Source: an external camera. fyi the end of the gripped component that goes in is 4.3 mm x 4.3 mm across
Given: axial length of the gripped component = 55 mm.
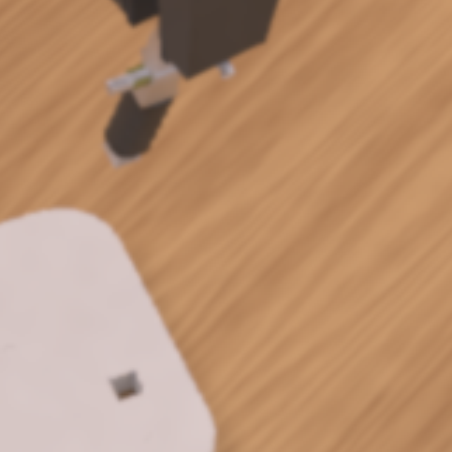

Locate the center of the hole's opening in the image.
(126, 385)
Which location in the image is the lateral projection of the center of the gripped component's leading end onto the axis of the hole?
(124, 172)
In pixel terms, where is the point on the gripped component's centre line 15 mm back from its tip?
(142, 107)
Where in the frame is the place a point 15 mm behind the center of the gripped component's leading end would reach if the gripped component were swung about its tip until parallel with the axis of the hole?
(119, 90)
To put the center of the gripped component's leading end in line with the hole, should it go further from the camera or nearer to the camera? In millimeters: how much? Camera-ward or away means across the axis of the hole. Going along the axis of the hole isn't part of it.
3.9 mm nearer
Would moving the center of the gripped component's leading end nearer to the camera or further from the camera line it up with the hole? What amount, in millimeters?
3.9 mm nearer
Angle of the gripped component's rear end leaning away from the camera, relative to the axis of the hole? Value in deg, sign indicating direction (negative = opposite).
-12
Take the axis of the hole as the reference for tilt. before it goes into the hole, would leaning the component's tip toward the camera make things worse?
no
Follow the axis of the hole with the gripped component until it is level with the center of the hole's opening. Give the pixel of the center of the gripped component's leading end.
(122, 366)
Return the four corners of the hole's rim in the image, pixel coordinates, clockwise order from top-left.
(108, 379), (133, 370), (144, 391), (118, 400)
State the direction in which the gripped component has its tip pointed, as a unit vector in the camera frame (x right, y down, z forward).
[-0.18, 0.51, 0.84]
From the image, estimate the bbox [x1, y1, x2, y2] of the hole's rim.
[108, 370, 144, 400]
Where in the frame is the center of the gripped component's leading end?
(120, 153)
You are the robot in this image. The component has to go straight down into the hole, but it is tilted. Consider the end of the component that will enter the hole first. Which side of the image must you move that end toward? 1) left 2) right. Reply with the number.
2
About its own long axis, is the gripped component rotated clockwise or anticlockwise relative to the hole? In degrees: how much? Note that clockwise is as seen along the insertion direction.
Unclear from this view: probably between 3° clockwise and 29° anticlockwise. A closer look or another angle would help.
